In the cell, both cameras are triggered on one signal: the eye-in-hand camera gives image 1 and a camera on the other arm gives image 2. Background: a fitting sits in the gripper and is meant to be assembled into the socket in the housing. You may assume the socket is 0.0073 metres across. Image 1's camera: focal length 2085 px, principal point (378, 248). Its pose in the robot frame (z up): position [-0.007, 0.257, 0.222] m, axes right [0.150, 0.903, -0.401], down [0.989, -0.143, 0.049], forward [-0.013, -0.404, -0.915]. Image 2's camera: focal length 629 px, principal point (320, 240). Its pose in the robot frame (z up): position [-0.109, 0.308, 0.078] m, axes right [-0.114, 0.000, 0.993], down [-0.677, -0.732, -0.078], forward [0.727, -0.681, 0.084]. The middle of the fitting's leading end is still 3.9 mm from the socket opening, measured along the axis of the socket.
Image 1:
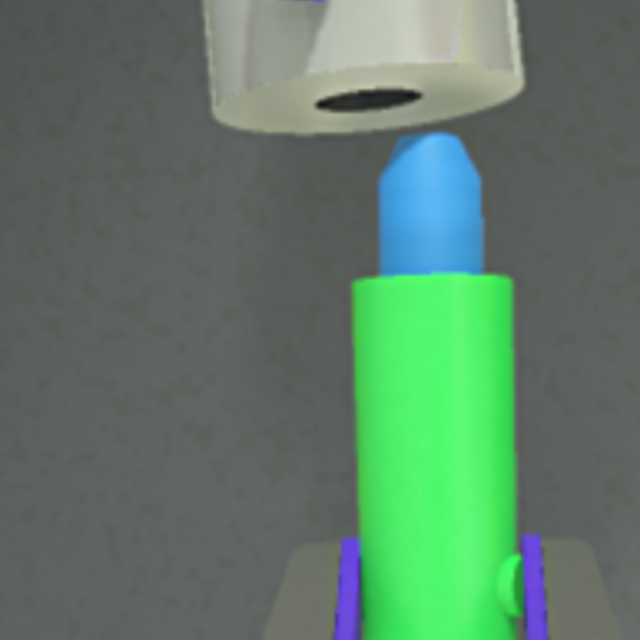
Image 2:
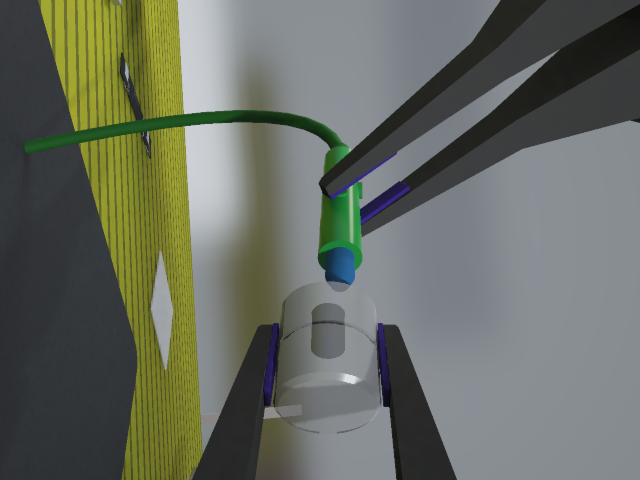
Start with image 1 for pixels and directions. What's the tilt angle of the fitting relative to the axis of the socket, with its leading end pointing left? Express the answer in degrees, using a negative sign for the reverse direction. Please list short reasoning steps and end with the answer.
Leading end at (428, 139)
30 mm back along its center line: (439, 597)
If it were straight, that would be at (474, 595)
The difference has a component of 35.4 px left
At about 15.5 px/mm, that's 35.4 / 15.5 = 2.3 mm
Its tail end leans asin(2.3 / 30) = 4° that way, so its leading end points right
So: -4
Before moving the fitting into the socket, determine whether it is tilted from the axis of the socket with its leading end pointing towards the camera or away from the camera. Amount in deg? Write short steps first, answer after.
If it were straight, the fitting would be seen about 79° from end-on
It's seen about 81° from end-on
Its tail end leans 81 - 79 = 2° away from the camera, so its leading end points towards the camera
So: Towards, 2°
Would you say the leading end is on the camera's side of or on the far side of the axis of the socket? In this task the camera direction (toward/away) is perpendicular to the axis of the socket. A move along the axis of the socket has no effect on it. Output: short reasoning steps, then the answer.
Image 1: leading end at (428, 139), socket at (368, 100)
Image 2: leading end at (339, 285), socket at (328, 314)
Let g be the gap along the axis, d the offset away from image 1's camera, and s the offset to the right in image 1
s ≈ 3.8 mm
In image 1 it looks 2.9 mm out along the axis: 0.98 g + 0.2 d = 2.9
In image 2 it looks 2.5 mm across the axis (right is positive): -0.92 d - 0.39 s = 2.5
Solving: g = 3.8 mm, d = -4.3 mm
So: Camera's side
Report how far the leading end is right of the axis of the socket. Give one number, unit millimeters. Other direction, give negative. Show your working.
Leading end at (428, 139), socket at (368, 100)
Gap along the axis ≈ 3.9 mm
Pushed straight in, it lands at (422, 81)
Its miss has a component of 56.0 px right
Scale that way ≈ 14.8 px/mm
Offset = 56.0 / 14.8 = 3.8 mm
So: 3.8
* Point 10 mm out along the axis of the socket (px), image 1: (382, 244)
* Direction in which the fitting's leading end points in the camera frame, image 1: [-0.02, -0.99, 0.11]
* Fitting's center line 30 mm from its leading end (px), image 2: (340, 207)
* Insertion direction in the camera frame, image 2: [-0.02, 0.68, -0.73]
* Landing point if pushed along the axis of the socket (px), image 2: (340, 298)
